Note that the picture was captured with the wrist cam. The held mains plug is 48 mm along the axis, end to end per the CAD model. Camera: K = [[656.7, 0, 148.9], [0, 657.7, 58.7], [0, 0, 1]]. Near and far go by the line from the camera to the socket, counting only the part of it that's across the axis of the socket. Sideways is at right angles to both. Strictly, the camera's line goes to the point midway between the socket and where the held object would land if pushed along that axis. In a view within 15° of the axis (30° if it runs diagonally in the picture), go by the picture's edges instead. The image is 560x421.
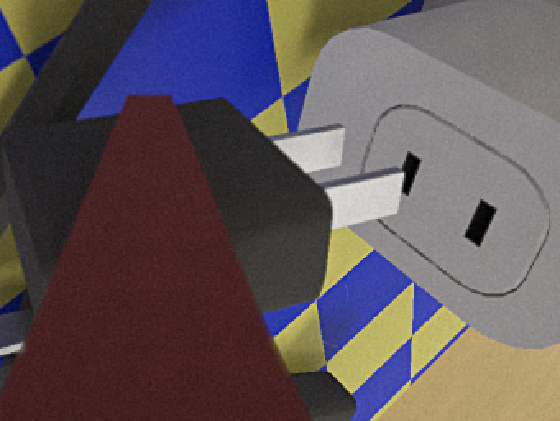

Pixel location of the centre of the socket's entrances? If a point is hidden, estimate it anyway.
(442, 197)
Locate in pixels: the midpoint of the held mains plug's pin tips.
(368, 165)
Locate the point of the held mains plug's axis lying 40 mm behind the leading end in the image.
(90, 224)
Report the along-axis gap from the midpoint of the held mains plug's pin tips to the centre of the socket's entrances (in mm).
15.7 mm
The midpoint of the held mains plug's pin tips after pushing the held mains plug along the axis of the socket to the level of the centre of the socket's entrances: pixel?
(435, 137)
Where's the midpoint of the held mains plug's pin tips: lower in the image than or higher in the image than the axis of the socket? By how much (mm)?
higher, 8.3 mm
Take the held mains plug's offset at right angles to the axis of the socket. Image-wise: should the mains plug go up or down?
Down
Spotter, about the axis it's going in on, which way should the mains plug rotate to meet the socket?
Clockwise
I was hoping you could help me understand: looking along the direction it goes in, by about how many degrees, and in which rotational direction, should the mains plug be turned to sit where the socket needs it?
8° clockwise
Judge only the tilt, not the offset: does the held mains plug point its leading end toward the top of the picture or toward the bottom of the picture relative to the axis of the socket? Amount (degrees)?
down, 10°
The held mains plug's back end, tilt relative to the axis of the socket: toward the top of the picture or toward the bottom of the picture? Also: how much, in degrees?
up, 10°
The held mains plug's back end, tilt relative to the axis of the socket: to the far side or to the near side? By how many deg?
far side, 12°
